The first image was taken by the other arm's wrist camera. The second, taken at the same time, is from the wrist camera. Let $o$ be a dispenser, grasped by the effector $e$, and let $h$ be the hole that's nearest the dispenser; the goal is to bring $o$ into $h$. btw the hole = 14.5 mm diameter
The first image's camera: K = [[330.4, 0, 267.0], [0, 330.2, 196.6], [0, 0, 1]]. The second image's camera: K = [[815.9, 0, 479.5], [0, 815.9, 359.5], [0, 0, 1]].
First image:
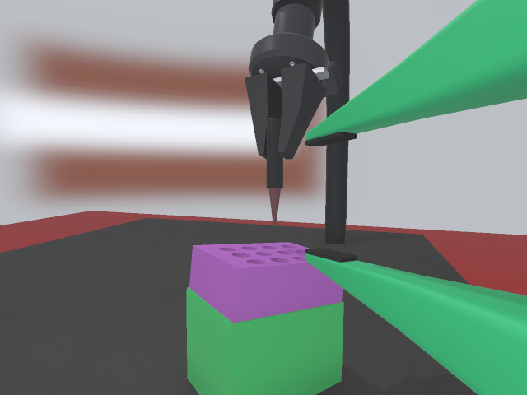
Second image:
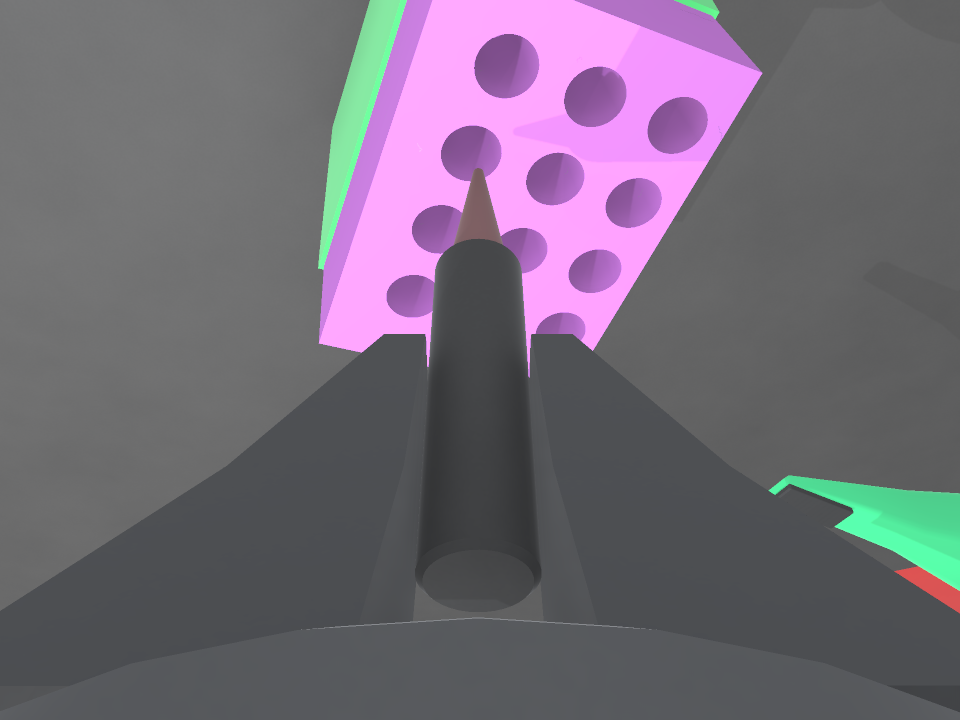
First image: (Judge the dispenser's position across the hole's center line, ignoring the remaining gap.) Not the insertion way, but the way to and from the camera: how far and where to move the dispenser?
5 mm closer to the camera
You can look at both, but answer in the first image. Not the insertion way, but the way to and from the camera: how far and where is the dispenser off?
5 mm too far from the camera
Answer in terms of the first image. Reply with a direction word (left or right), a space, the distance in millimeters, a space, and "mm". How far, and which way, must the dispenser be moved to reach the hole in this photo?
left 3 mm
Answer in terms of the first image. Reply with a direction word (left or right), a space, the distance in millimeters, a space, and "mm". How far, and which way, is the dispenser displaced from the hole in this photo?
right 3 mm
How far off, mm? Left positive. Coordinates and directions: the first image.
-3 mm
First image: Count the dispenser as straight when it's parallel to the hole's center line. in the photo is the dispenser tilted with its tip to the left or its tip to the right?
right
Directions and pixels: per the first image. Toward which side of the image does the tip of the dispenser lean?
Right
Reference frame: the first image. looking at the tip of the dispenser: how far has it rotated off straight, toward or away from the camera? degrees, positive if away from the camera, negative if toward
-3°
